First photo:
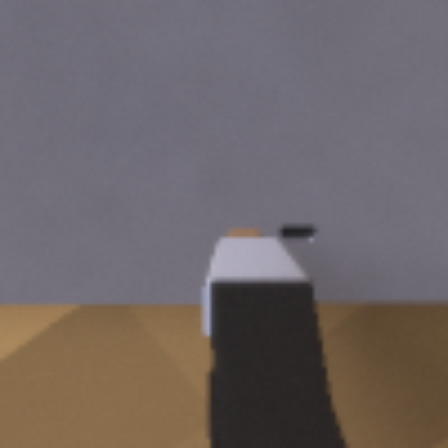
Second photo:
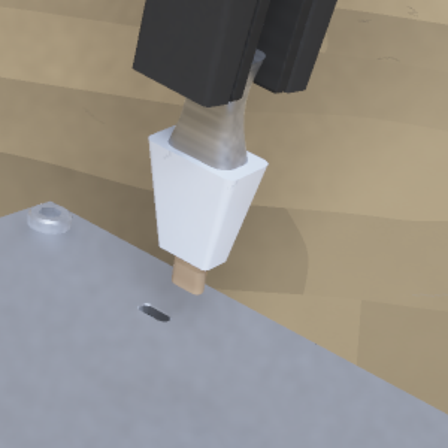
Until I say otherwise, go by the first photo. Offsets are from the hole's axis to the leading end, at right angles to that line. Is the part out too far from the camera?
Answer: No

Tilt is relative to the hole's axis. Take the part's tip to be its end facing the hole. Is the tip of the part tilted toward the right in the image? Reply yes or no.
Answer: yes

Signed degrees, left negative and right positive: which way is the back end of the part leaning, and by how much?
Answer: -1.8°

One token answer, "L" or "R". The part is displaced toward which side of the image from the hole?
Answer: L

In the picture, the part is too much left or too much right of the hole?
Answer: Too much left

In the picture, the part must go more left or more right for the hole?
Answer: More right

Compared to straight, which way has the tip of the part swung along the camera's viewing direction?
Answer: Away from the camera
